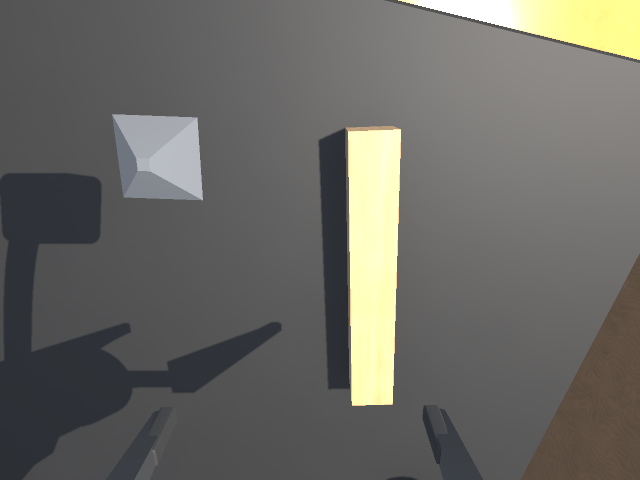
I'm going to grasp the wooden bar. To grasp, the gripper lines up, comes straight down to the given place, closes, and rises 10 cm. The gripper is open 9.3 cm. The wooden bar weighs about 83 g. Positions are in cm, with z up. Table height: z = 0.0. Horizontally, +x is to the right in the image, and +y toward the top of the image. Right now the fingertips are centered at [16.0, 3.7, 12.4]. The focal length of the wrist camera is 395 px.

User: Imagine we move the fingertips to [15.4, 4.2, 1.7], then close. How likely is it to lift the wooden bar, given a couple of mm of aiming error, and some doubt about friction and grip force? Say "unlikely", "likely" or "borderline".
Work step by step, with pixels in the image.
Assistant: Open fingertips: [224, 279] and [372, 277]
Their height above the table: 1.7 cm
Way in: a finger hits the wooden bar at [375, 290].
Answer: unlikely
